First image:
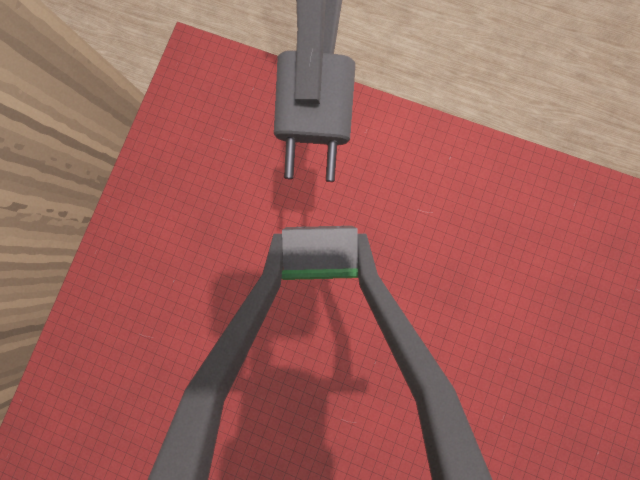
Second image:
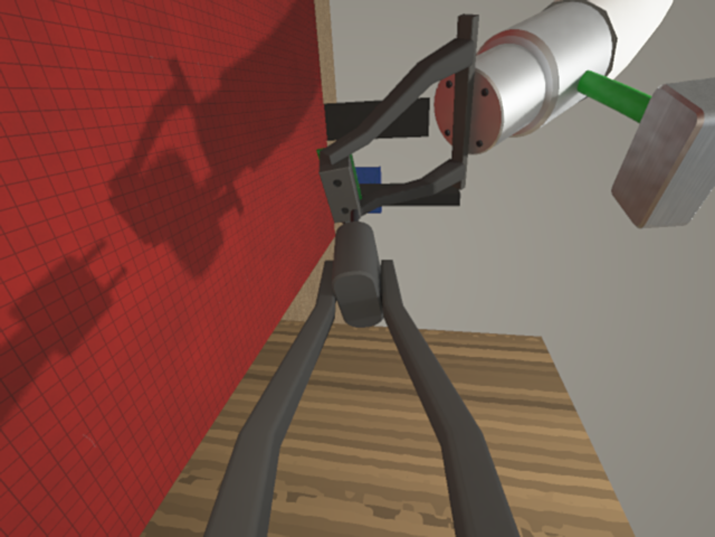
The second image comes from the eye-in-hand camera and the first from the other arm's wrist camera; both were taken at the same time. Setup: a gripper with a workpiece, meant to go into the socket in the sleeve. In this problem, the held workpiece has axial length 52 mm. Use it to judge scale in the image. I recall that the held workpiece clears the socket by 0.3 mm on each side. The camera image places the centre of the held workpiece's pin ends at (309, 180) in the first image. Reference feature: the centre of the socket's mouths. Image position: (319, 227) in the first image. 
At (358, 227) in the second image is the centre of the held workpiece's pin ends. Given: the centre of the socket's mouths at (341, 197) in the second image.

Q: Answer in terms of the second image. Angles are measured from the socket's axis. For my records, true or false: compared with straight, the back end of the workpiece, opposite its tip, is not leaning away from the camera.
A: True
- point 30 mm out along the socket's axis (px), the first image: (318, 165)
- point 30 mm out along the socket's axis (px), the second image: (342, 233)
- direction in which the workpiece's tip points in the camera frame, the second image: [0.00, -0.68, 0.73]
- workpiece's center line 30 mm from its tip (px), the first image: (313, 113)
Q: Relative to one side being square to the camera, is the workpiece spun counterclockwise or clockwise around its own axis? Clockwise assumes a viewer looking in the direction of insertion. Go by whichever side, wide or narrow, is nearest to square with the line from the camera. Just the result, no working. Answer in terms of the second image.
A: counterclockwise
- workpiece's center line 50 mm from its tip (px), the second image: (358, 299)
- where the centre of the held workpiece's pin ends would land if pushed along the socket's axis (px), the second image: (356, 201)
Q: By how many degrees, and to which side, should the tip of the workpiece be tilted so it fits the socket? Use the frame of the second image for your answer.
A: 3° to the left
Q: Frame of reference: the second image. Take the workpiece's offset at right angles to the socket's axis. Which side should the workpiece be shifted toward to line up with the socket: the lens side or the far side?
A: the lens side
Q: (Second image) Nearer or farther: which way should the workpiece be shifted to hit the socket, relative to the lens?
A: Nearer
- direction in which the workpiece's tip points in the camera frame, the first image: [-0.07, 0.99, 0.08]
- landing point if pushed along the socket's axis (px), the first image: (310, 228)
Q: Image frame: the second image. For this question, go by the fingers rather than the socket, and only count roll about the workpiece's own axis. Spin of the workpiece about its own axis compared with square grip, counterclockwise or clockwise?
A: counterclockwise
